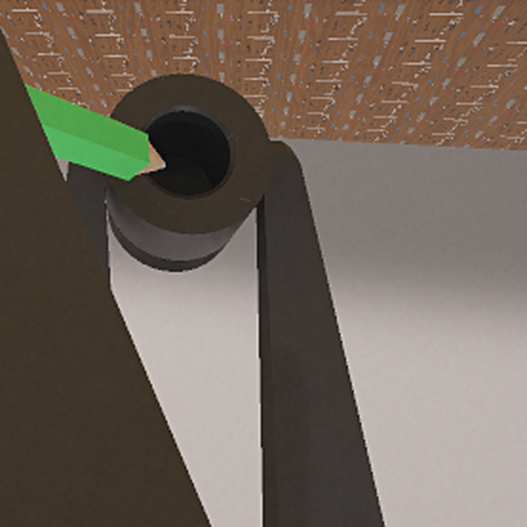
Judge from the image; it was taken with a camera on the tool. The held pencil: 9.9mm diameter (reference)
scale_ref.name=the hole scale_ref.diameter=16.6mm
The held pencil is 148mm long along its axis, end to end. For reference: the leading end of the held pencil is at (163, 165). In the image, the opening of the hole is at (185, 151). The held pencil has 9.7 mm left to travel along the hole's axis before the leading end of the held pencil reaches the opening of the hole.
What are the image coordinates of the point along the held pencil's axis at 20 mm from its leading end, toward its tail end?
(105, 144)
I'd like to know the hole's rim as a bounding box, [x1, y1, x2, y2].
[140, 109, 231, 194]
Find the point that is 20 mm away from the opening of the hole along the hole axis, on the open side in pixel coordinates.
(192, 126)
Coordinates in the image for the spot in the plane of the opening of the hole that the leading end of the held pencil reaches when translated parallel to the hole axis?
(161, 175)
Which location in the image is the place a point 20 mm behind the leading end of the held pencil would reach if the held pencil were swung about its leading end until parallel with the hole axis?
(167, 140)
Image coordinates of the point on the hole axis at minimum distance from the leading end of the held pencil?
(188, 140)
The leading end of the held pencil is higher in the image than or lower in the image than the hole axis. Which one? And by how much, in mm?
4.4 mm lower
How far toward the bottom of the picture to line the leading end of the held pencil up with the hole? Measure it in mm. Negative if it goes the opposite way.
-4.4
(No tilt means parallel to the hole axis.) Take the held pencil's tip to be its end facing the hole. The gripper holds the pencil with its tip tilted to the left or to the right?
The tip is tilted to the right.
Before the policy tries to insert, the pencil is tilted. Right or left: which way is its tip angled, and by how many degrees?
Right, 30 degrees
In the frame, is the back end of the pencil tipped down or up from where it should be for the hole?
up
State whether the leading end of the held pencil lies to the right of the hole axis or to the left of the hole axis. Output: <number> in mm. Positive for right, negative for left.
-5.0
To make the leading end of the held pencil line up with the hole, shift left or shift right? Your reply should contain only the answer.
Right
